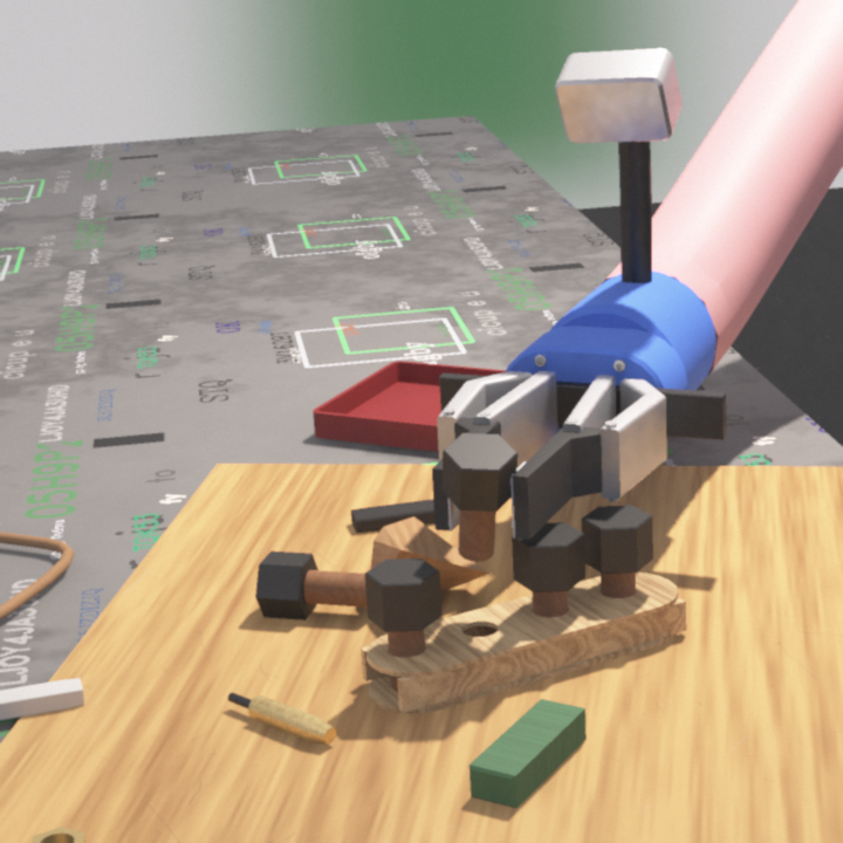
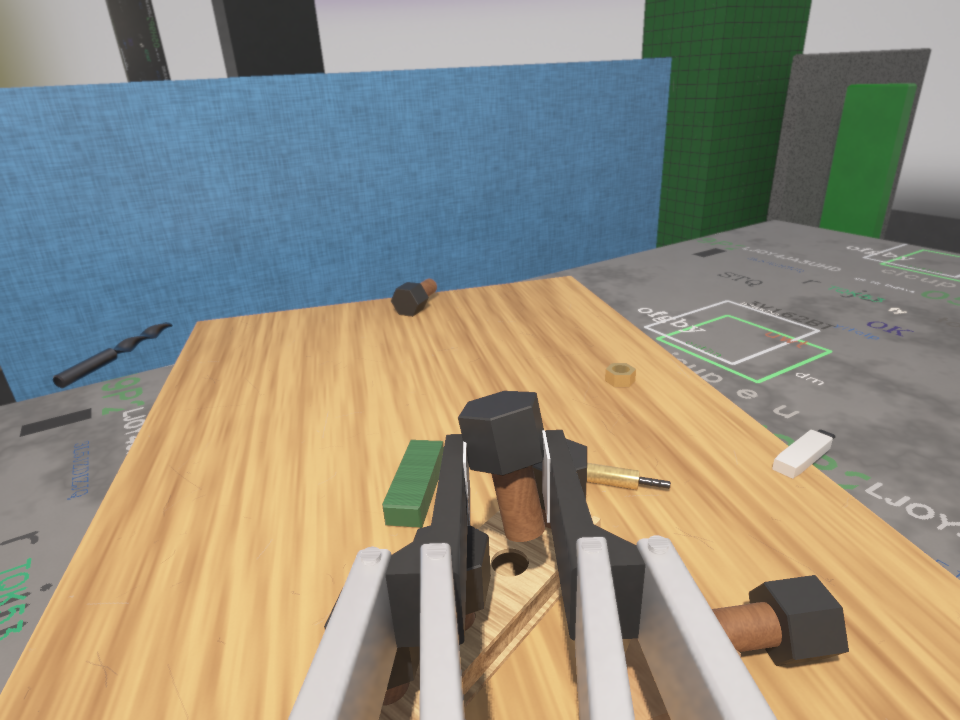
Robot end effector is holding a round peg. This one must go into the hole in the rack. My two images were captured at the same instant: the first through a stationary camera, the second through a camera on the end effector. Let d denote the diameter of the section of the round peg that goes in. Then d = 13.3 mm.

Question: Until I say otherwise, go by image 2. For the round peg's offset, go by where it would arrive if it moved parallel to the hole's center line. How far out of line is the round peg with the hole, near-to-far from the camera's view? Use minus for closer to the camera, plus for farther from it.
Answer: -12 mm

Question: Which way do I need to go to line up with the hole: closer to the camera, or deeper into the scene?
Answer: Deeper into the scene.

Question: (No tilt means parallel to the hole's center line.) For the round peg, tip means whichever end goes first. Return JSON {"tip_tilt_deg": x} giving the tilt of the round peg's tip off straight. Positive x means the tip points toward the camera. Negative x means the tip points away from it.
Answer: {"tip_tilt_deg": 12}

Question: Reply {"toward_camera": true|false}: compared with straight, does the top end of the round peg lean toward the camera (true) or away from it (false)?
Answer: {"toward_camera": false}

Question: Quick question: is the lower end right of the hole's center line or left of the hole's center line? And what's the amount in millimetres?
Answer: right, 5 mm

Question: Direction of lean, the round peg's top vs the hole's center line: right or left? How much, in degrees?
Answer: left, 10°

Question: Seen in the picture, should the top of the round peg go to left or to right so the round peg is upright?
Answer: right
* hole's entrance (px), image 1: (480, 629)
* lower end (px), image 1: (476, 550)
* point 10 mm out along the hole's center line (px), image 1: (478, 603)
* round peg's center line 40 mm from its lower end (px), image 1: (480, 460)
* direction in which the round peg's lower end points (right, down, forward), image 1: [-0.02, 0.84, 0.55]
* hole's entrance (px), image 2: (509, 562)
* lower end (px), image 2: (525, 530)
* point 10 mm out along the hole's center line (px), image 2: (509, 540)
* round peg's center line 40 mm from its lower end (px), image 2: (500, 415)
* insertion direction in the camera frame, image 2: [0.05, 0.90, 0.43]
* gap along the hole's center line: 25 mm
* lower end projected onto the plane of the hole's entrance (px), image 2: (526, 587)
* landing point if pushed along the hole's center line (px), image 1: (479, 614)
